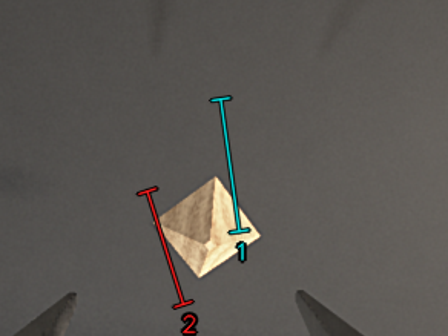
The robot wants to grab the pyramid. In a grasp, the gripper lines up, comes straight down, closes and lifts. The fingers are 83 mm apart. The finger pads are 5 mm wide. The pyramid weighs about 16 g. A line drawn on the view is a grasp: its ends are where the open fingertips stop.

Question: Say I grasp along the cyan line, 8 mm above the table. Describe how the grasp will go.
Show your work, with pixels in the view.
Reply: Open fingertips: (220, 99) and (239, 231)
Way in: a finger hits the pyramid at (237, 238).
Answer: A finger hits the pyramid on the way in.
